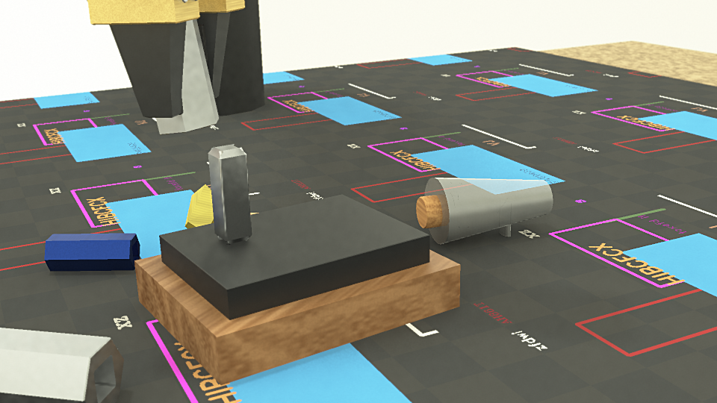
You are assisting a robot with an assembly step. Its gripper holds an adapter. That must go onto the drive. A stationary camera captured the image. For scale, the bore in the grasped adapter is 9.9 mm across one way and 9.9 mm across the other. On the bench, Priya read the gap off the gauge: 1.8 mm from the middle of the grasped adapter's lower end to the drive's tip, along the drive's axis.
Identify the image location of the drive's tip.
(226, 147)
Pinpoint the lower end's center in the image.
(190, 126)
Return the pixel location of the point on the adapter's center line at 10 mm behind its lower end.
(183, 98)
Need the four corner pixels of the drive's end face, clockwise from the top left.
(210, 147), (232, 143), (243, 148), (220, 152)
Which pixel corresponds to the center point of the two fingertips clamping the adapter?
(183, 107)
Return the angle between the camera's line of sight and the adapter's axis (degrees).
82 degrees
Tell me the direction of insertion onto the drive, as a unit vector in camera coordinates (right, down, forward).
[0.02, 0.95, 0.32]
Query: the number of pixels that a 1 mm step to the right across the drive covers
3.2
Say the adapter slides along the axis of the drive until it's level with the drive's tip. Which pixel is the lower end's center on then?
(190, 132)
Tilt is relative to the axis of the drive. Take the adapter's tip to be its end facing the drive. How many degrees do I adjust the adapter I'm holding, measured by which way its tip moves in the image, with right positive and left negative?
-8°
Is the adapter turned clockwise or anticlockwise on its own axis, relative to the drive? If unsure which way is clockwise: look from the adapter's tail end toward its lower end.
Anticlockwise
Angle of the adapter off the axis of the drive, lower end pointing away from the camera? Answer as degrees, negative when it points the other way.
-4
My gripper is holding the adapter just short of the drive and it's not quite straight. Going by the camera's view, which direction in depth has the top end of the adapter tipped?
Away from the camera
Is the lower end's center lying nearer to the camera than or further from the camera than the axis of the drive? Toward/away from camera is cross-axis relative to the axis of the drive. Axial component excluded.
Further
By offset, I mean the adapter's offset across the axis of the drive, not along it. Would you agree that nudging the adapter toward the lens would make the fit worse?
No
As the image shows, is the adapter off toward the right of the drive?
No
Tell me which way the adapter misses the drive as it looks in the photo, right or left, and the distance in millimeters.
Left, 11 millimeters
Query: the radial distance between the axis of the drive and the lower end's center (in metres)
0.027 m
